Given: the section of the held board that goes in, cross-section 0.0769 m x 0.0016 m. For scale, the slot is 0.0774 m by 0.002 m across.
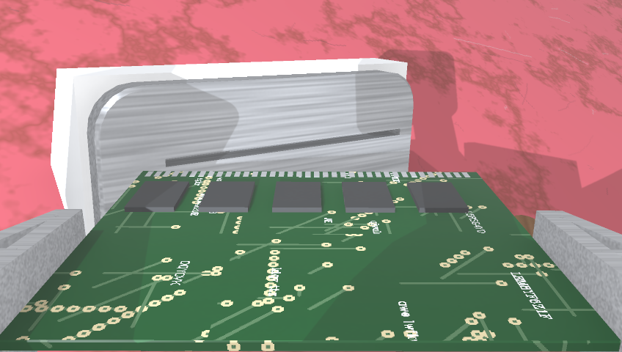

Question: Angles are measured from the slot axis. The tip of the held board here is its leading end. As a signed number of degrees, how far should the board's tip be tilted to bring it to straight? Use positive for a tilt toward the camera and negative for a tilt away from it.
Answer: +31°
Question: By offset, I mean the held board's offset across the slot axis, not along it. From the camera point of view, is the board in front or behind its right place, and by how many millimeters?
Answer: In front, 12.5 mm
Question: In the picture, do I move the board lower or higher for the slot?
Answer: Move it higher in the picture.
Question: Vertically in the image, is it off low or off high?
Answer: Low
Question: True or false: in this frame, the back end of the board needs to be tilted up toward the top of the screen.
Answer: True
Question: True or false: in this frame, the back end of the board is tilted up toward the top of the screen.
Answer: False
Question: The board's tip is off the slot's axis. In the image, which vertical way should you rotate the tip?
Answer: Down
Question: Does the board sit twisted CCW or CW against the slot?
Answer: It sits twisted 2° CCW.
